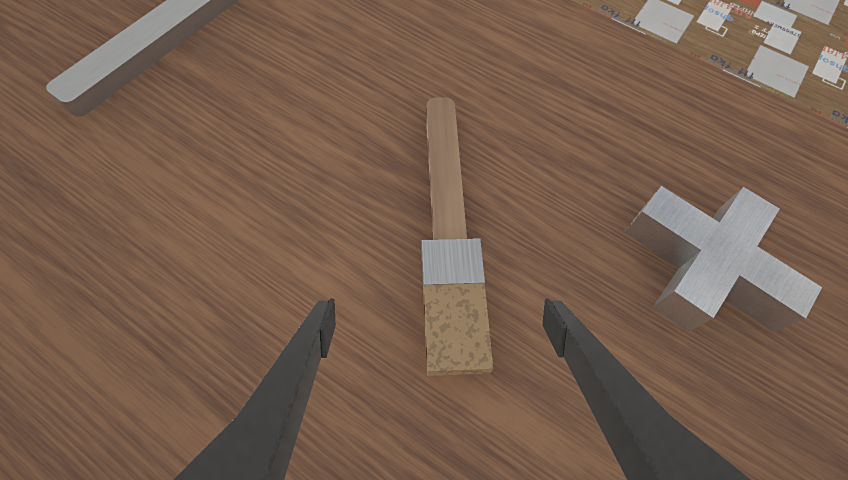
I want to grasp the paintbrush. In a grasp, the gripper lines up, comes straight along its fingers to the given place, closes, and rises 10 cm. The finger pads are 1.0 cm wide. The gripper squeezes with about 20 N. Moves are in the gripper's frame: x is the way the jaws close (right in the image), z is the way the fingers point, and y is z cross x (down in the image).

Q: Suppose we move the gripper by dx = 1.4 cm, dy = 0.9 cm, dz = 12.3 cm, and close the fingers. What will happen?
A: It's held firmly, and lifts cleanly.

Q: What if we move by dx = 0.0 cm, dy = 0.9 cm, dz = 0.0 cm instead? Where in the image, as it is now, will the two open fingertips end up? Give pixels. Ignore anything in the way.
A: (336, 335) and (541, 334)

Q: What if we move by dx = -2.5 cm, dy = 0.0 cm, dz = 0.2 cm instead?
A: (258, 309) and (466, 309)

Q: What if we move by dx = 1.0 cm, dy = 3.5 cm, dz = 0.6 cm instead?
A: (370, 390) and (559, 389)
